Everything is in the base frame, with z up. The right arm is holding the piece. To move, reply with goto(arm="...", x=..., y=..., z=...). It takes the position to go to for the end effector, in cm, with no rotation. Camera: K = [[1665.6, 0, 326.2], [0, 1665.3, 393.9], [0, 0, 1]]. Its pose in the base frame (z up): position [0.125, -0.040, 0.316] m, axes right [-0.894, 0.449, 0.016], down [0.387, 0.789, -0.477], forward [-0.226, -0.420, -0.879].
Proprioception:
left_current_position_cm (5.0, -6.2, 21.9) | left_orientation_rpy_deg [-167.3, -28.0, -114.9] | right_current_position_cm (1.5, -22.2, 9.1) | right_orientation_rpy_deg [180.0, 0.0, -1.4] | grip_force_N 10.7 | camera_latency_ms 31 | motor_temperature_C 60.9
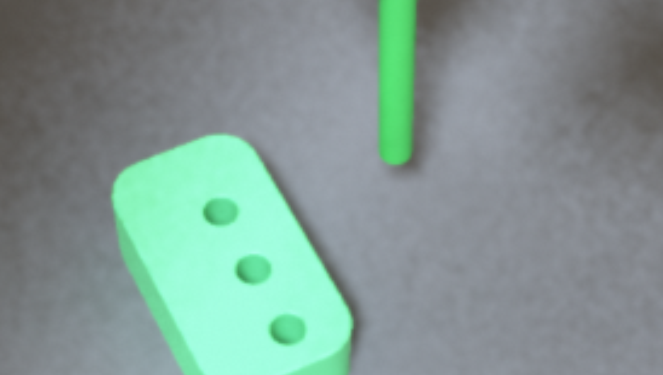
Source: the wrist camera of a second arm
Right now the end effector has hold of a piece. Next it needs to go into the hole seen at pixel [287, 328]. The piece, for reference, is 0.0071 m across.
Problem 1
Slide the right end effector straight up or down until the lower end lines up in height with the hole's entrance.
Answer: goto(arm="right", x=1.5, y=-22.2, z=8.1)
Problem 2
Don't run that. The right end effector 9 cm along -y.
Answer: goto(arm="right", x=1.5, y=-31.2, z=9.1)
